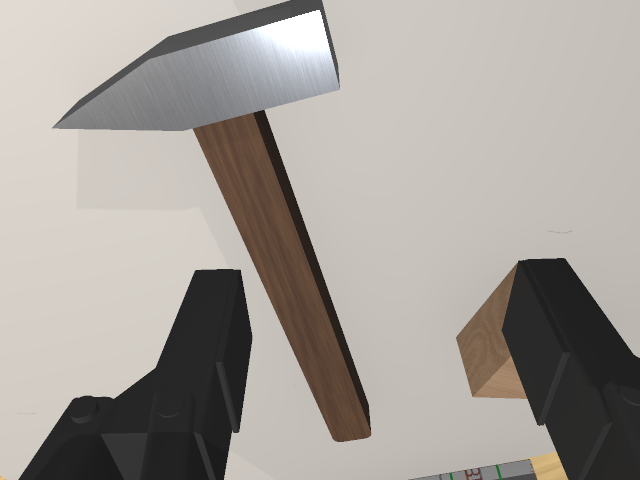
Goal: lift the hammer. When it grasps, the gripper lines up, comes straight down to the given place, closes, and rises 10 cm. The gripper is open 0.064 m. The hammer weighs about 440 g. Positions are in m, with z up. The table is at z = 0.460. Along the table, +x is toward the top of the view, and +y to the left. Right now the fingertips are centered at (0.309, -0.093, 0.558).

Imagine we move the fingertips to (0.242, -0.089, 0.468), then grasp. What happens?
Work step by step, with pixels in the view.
Open fingertips: (272, 274) and (410, 270)
Their height above the table: 0.008 m
Way in: a finger hits the hammer at (271, 302).
Answer: A finger hits the hammer on the way in.
